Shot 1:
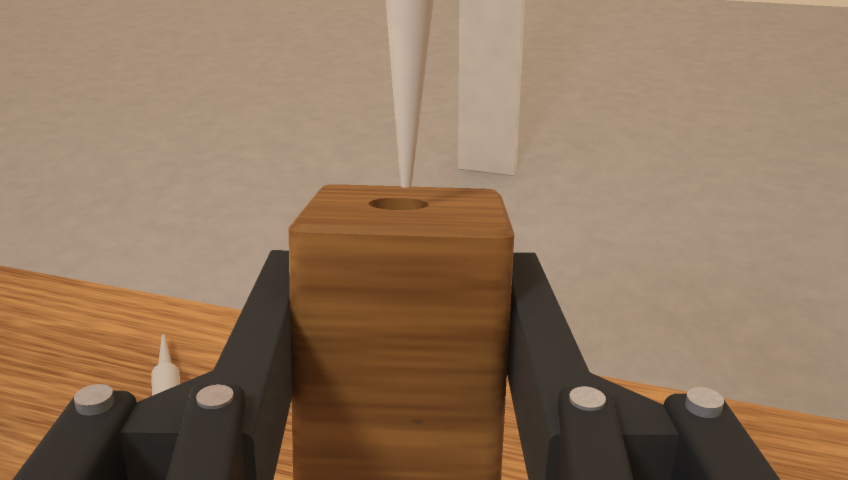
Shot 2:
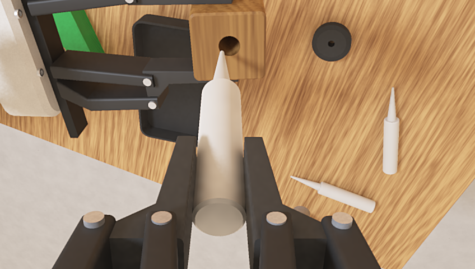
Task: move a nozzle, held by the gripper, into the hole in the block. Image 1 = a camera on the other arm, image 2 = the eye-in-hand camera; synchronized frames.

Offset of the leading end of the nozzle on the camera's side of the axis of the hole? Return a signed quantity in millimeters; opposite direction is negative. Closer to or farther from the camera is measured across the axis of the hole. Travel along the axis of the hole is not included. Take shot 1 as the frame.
+3.7
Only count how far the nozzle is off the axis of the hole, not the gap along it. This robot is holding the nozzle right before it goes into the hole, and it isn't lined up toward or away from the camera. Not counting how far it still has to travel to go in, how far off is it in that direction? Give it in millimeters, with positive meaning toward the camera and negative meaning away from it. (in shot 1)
+3.7 mm
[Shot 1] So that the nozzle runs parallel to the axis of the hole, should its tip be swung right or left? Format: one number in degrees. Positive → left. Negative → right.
0
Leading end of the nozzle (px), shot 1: (406, 186)
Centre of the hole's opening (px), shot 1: (398, 203)
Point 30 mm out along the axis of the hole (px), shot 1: (401, 29)
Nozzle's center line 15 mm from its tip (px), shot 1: (407, 98)
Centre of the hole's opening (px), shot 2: (229, 46)
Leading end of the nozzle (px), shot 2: (222, 52)
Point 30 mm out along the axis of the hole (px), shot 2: (229, 75)
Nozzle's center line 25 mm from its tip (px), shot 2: (221, 77)
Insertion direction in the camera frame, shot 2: [-0.02, -0.59, 0.81]
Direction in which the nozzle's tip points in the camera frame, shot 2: [-0.02, -0.59, 0.81]
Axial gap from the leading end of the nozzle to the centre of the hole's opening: 3.8 mm
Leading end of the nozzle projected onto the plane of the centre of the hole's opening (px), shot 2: (222, 49)
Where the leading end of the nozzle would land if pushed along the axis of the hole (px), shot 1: (405, 208)
